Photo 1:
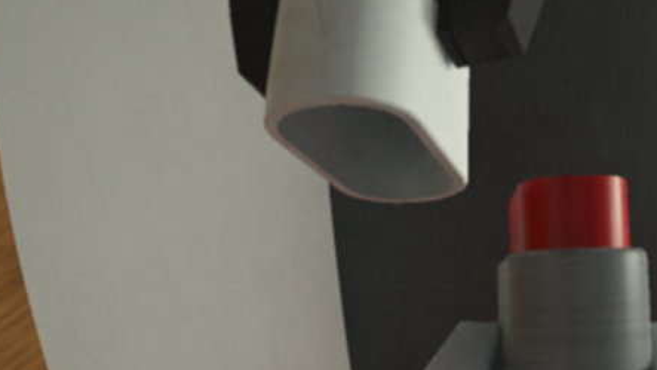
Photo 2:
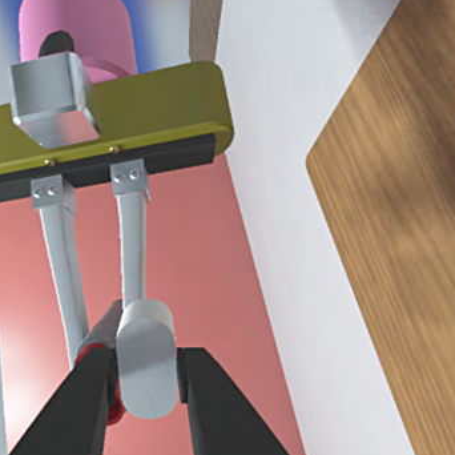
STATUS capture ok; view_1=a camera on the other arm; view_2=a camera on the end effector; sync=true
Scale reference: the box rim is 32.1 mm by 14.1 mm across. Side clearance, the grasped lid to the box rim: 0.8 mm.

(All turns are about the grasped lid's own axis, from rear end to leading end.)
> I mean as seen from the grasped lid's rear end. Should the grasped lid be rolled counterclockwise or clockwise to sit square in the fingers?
Clockwise
